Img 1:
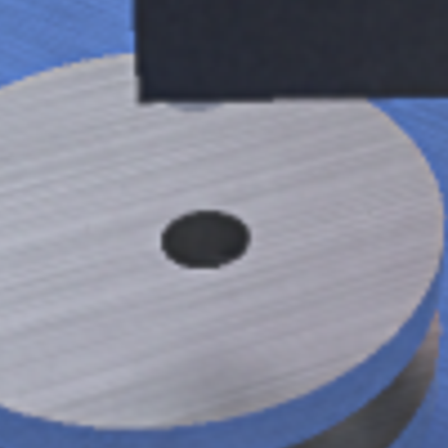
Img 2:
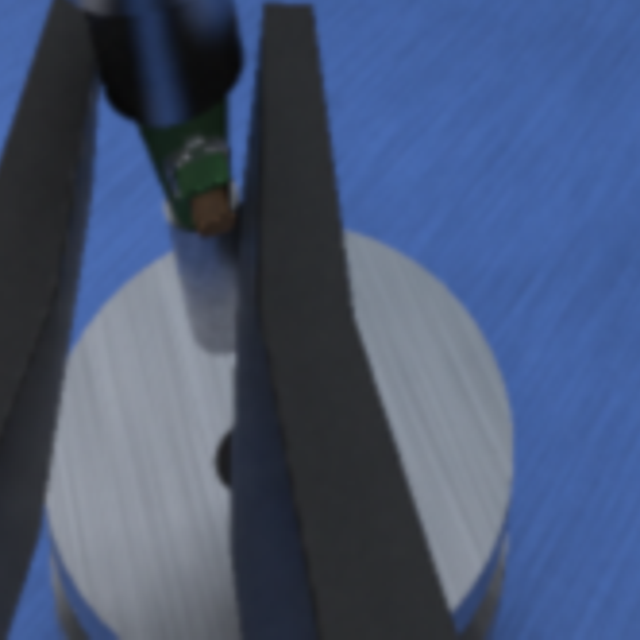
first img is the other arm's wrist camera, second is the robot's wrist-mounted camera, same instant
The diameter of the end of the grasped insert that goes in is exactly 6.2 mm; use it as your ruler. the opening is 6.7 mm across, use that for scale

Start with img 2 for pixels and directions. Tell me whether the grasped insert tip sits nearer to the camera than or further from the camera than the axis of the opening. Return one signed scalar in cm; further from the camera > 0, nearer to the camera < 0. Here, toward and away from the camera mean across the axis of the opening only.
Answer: +0.04

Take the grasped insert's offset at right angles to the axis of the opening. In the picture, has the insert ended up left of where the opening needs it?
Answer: Yes

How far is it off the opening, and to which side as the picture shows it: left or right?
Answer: 2.0 mm to the left

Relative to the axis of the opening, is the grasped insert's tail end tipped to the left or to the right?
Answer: Left
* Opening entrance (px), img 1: (205, 239)
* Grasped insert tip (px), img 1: (195, 82)
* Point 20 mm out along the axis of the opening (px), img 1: (198, 20)
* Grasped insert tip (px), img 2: (226, 323)
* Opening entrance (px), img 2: (251, 458)
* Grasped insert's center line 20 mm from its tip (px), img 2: (189, 144)
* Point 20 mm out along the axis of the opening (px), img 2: (250, 293)
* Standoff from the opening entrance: 1.62 cm
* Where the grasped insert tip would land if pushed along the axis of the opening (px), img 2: (228, 455)
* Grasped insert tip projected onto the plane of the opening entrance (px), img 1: (201, 258)

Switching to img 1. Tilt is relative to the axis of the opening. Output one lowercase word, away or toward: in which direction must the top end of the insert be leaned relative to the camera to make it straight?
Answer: away
